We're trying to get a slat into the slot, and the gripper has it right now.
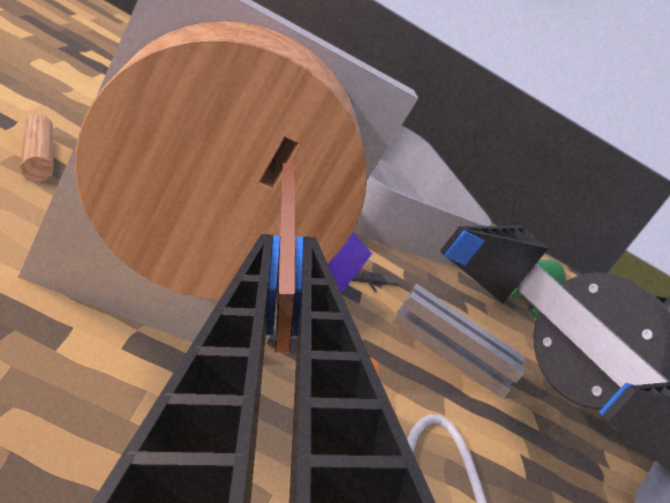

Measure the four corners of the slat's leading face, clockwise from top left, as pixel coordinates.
[283, 162], [294, 163], [291, 211], [280, 211]
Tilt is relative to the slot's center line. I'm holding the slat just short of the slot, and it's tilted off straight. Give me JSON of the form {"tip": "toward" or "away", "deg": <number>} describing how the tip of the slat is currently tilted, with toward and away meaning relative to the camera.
{"tip": "toward", "deg": 3}
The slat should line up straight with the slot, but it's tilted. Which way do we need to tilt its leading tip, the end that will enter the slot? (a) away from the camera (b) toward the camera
a
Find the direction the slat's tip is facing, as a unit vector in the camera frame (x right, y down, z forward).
[-0.11, -0.46, 0.88]
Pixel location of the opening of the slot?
[278, 163]
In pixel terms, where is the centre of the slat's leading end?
[287, 187]
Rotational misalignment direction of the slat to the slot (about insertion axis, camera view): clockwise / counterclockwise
counterclockwise
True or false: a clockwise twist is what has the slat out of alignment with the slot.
False
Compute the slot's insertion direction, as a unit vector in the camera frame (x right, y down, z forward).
[-0.10, -0.42, 0.90]
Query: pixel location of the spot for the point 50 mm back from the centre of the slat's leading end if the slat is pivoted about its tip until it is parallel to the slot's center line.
[282, 282]
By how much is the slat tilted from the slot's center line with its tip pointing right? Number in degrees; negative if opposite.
-1
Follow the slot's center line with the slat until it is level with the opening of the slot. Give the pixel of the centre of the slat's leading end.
[288, 162]
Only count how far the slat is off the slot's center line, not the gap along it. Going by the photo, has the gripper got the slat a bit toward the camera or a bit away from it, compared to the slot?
A bit toward the camera, 0.6 mm.
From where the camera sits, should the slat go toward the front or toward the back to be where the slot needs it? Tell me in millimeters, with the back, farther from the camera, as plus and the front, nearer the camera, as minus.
+0.6 mm
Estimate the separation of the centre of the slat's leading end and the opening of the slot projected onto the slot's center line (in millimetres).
18.8 mm
